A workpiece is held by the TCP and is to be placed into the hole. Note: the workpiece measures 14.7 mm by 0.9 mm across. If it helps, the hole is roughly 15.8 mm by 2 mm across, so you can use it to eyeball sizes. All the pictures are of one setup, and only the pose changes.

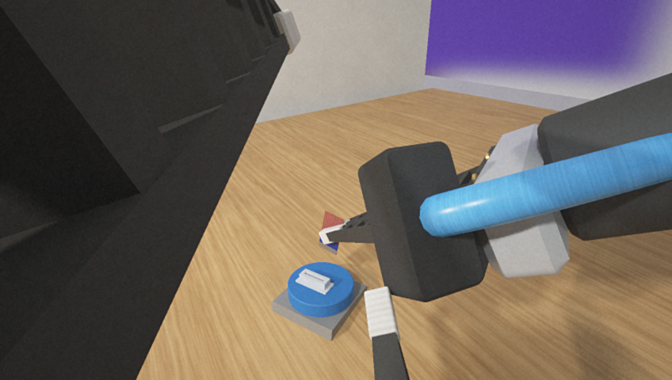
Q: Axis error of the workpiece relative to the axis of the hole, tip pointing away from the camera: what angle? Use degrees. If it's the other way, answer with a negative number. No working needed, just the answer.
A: 6.1
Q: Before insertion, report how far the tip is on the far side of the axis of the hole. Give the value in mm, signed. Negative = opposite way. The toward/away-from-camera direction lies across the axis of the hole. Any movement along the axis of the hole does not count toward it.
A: 8
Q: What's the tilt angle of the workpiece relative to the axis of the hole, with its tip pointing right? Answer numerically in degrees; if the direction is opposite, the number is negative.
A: -9.3
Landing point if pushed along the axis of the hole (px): (327, 269)
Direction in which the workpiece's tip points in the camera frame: [-0.17, 0.85, 0.50]

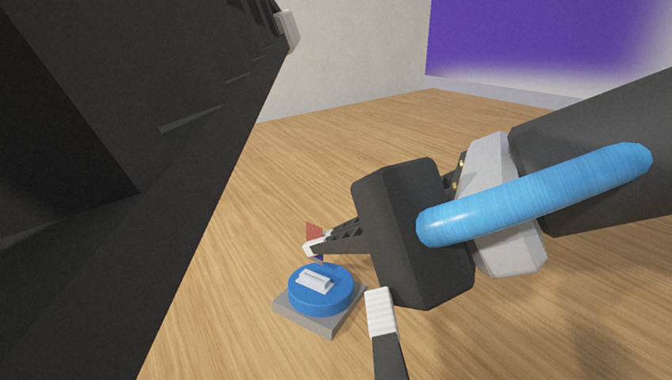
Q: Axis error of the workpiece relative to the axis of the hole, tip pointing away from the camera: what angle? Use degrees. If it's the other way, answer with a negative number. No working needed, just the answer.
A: 0.0
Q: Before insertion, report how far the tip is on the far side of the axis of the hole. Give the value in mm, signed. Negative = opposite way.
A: 6
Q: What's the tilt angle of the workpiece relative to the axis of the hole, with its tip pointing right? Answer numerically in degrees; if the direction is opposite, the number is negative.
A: 0.0
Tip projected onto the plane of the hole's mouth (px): (315, 271)
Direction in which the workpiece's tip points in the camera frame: [0.00, 0.91, 0.42]

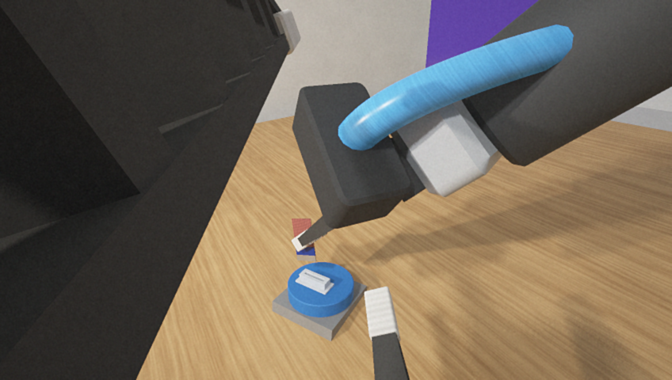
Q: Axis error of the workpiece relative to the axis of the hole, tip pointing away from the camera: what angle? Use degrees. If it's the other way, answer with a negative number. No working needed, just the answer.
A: -15.5
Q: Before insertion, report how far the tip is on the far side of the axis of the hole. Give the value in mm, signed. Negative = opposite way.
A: 1
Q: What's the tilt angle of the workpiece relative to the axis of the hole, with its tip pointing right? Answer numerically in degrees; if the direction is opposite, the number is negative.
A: 5.5
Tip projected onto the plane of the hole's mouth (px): (307, 276)
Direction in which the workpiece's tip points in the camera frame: [0.12, 0.98, 0.17]

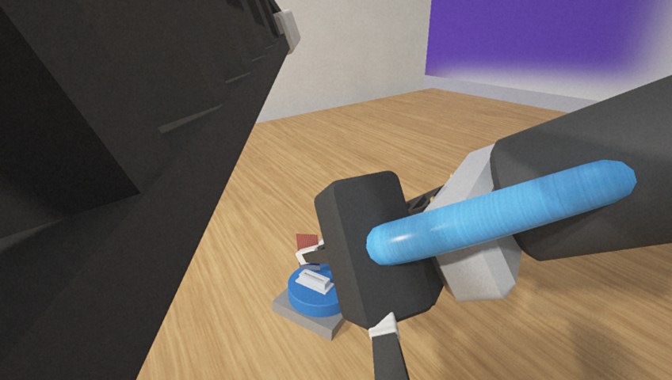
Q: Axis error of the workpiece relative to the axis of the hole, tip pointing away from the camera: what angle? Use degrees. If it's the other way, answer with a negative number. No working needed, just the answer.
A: 3.1
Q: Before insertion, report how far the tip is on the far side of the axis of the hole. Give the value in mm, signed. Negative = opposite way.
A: 5
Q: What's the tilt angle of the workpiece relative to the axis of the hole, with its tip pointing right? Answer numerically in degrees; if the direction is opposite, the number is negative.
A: 2.2
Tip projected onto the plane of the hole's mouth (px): (309, 272)
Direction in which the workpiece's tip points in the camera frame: [0.04, 0.88, 0.47]

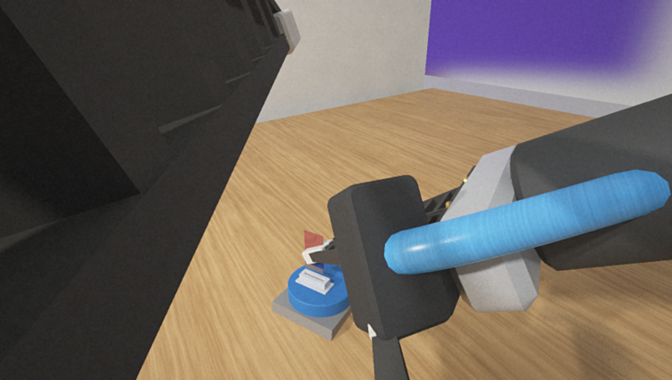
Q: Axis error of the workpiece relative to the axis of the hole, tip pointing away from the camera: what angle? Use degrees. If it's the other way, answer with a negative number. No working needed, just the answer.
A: 0.0
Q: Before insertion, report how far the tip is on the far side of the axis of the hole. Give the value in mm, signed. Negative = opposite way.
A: 0
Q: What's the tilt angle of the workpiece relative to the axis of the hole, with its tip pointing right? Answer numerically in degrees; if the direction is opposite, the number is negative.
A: 0.0
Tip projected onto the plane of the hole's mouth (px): (314, 276)
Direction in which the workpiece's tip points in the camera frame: [0.00, 0.91, 0.42]

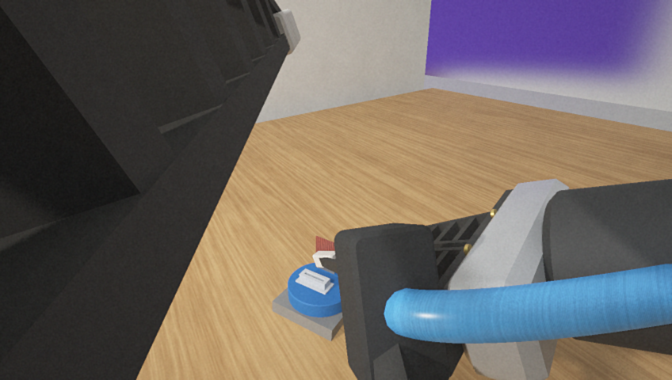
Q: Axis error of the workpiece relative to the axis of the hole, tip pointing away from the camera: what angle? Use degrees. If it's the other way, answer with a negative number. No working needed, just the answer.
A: 13.2
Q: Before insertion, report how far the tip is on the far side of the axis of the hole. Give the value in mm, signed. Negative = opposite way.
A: -1
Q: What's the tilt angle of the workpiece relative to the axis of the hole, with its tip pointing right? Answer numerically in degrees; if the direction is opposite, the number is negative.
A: -1.9
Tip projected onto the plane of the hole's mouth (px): (325, 276)
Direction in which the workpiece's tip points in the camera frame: [-0.04, 0.79, 0.61]

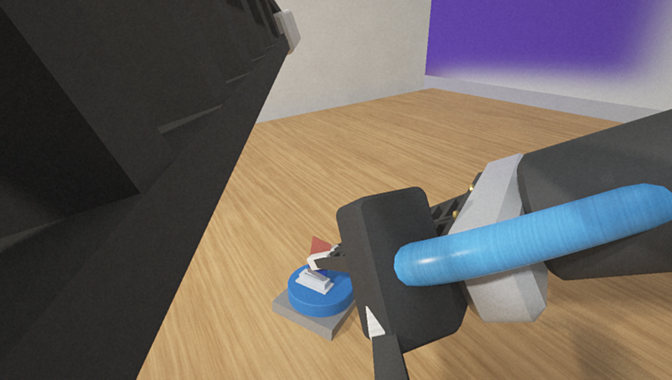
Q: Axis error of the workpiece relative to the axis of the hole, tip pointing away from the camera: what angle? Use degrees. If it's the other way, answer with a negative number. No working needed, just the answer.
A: 0.8
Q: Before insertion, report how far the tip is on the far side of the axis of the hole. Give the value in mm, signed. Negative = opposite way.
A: -1
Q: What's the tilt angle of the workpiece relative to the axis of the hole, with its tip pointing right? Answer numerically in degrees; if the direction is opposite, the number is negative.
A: -8.6
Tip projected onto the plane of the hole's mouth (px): (316, 277)
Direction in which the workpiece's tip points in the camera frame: [-0.15, 0.90, 0.42]

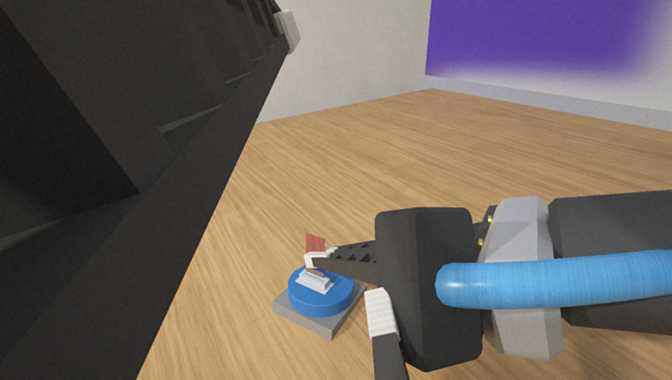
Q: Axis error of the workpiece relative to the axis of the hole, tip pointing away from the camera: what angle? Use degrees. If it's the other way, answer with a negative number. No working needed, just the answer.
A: -2.6
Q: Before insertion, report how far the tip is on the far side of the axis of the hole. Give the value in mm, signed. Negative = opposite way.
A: -5
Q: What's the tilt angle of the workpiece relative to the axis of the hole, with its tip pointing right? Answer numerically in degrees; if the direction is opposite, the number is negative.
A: -1.8
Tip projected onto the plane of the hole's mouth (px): (315, 281)
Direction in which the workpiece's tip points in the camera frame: [-0.03, 0.93, 0.37]
